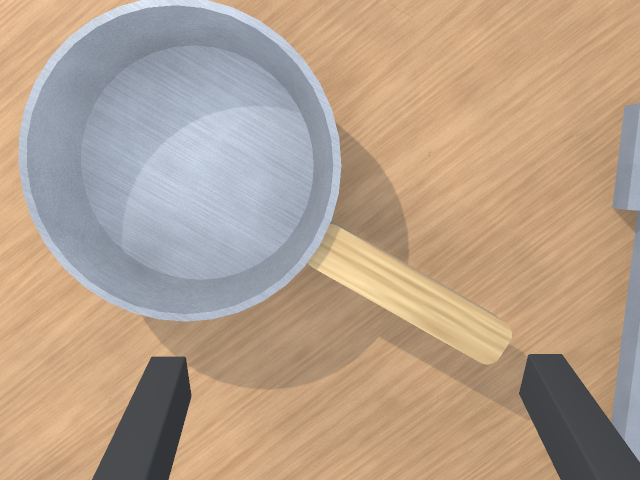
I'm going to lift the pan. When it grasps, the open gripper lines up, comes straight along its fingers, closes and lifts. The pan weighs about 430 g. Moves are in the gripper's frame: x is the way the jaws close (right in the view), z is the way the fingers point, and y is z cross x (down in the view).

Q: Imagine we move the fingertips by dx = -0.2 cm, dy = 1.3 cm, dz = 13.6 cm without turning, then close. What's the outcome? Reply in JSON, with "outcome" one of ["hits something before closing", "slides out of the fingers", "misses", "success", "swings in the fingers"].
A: {"outcome": "swings in the fingers"}
